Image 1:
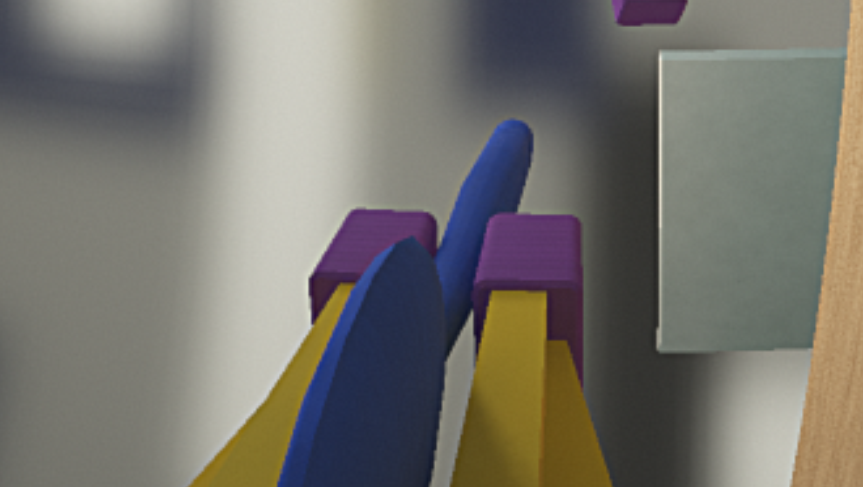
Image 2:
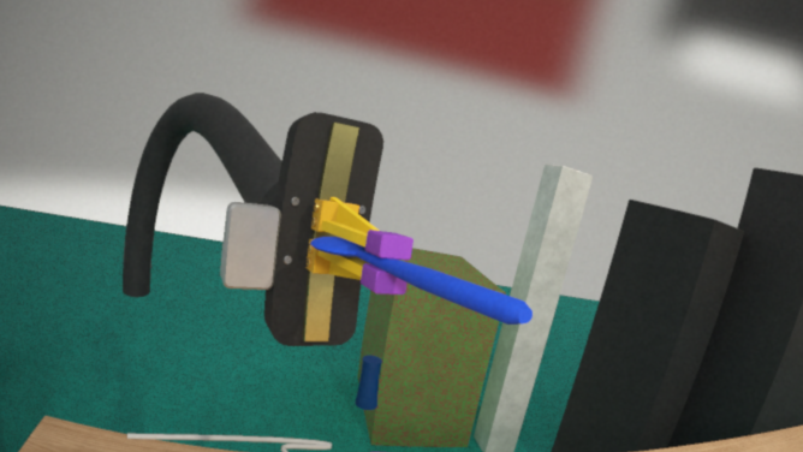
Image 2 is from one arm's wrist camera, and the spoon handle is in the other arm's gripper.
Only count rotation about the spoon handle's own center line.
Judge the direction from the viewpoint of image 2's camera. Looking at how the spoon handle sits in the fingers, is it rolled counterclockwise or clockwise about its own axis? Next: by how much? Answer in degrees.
6° counterclockwise

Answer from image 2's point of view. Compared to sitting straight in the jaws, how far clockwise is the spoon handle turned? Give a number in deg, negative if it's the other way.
-6

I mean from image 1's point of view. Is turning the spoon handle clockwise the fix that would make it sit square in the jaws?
no
